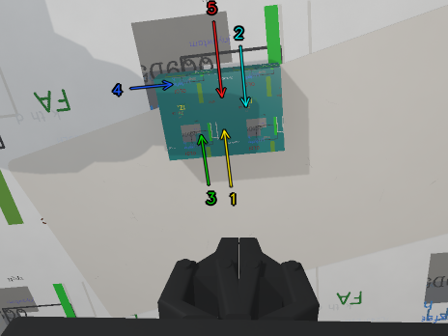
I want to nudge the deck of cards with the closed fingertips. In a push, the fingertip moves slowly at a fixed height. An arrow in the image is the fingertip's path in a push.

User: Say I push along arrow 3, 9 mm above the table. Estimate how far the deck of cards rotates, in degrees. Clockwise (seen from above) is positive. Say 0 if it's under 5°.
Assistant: 14
